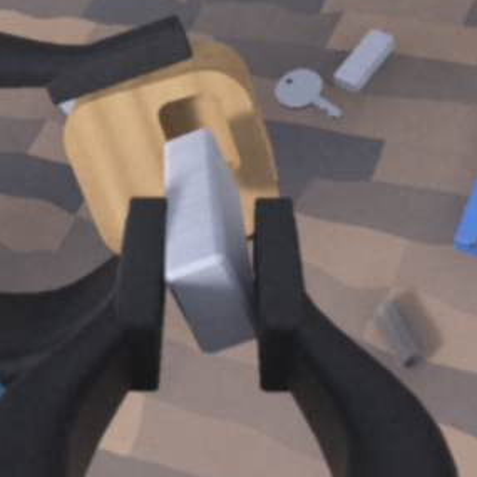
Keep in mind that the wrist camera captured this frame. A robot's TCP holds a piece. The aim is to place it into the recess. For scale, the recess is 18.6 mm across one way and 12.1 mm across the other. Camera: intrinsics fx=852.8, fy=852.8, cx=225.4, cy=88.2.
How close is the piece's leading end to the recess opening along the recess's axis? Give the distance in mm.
7 mm

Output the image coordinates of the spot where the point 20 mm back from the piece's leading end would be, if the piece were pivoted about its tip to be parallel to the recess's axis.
(201, 228)

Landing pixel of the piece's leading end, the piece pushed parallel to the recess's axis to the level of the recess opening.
(202, 149)

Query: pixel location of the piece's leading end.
(202, 167)

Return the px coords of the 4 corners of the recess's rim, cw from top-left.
(153, 106), (216, 88), (244, 173), (183, 189)

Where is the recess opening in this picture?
(199, 140)

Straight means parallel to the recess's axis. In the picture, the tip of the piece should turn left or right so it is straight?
right

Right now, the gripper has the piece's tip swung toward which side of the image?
Left

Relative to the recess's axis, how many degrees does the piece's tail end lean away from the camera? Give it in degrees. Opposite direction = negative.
0.1

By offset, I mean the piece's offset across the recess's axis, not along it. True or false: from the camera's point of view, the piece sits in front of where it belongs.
False

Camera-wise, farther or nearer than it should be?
Farther

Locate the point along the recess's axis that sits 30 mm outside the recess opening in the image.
(198, 227)

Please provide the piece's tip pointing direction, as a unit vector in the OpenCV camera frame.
[-0.07, -0.40, 0.91]

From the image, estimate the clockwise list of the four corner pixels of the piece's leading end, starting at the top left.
(168, 143), (207, 128), (235, 191), (197, 205)

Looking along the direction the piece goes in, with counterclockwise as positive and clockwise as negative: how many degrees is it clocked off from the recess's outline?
5.0°

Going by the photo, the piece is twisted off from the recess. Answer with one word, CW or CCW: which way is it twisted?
CCW

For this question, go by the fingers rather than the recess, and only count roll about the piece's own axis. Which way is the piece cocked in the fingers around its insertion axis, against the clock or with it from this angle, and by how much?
Against the clock, 22.2°

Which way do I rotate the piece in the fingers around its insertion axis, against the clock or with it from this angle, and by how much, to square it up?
With the clock, 22.2°

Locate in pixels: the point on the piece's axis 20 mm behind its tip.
(207, 228)

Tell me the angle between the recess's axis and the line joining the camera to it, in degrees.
26.9

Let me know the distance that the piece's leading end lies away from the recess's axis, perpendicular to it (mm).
2

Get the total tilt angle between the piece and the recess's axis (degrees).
2.6
